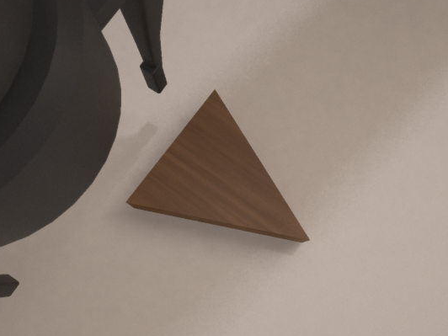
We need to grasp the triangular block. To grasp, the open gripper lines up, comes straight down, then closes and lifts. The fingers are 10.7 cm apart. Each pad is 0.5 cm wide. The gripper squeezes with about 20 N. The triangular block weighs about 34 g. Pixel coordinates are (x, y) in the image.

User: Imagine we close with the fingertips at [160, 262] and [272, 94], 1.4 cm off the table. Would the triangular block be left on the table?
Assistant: No
